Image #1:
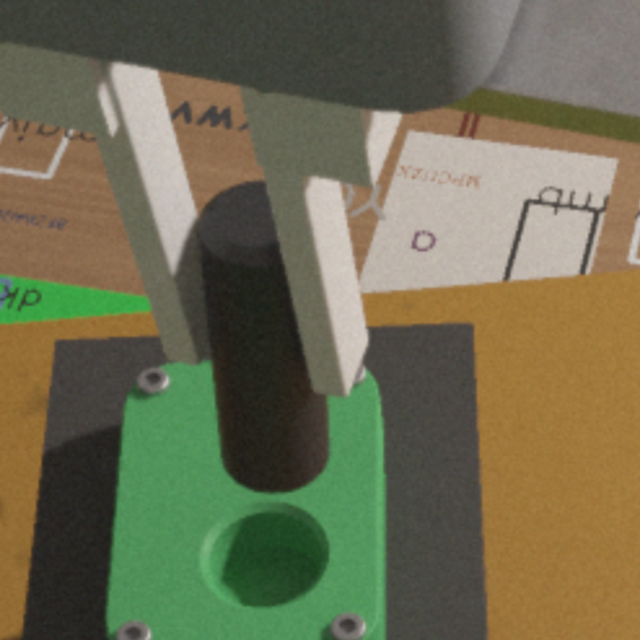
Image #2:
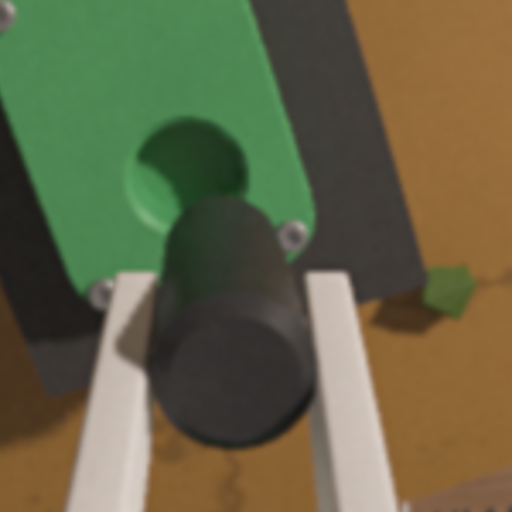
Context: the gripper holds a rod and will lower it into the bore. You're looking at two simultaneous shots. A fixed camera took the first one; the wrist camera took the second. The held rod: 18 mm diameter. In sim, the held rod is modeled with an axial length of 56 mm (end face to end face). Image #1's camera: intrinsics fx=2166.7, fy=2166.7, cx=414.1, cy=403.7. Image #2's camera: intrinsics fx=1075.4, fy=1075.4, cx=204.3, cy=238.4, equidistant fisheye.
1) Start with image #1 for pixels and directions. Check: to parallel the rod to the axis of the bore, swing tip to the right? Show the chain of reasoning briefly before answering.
Tip at (275, 459)
50 mm back along its center line: (260, 241)
If it were straight, that would be at (240, 258)
The difference has a component of 23.2 px to the right
At about 6.84 px/mm, that's 23.2 / 6.84 = 3.4 mm
Its tail end leans asin(3.4 / 50) = 4° that way, so its tip points to the left
Answer: Yes

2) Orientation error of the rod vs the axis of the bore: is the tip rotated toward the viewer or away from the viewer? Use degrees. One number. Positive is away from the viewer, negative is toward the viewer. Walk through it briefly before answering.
If it were straight, the rod would be seen about 36° from end-on
It's seen about 40° from end-on
Its tail end leans 40 - 36 = 4° away from the viewer, so its tip points toward the viewer
Answer: -4

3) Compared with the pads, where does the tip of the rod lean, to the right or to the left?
Left

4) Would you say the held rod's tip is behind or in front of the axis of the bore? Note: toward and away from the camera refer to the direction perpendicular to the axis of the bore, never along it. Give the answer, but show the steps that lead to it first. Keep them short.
Image #1: tip at (275, 459), bore at (264, 554)
Image #2: tip at (222, 250), bore at (186, 177)
Let g be the gap along the axis, d the offset away from image #1's camera, and s the offset to the right in image #1
s ≈ 4.9 mm
In image #1 it looks 15.0 mm out along the axis: 0.56 g + 0.83 d - 0.01 s = 15.0
In image #2 it looks 10.2 mm out along the axis: 0.26 g - 0.77 d - 0.59 s = 10.2
Solving: g = 34.7 mm, d = -5.3 mm
Answer: In front

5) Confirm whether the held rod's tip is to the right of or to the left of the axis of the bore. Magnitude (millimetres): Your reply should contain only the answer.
Right, 4.9 mm

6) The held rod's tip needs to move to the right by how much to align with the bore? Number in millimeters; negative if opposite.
-4.9
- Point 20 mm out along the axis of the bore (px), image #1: (252, 490)
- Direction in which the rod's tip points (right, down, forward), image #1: [0.00, 0.66, 0.75]
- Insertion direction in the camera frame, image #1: [0.05, 0.60, 0.79]
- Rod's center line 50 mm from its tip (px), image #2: (233, 361)
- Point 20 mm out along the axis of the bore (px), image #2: (182, 208)
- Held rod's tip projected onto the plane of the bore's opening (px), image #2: (223, 190)
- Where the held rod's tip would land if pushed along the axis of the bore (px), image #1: (296, 573)

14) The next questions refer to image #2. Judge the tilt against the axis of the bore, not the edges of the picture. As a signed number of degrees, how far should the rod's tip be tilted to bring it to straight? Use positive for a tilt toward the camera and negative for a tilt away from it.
+5°

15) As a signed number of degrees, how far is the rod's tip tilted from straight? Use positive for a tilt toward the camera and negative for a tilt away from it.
-5°

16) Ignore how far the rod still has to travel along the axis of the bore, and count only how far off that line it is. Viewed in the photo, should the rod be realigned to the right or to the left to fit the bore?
Left

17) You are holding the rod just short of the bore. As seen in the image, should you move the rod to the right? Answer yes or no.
No
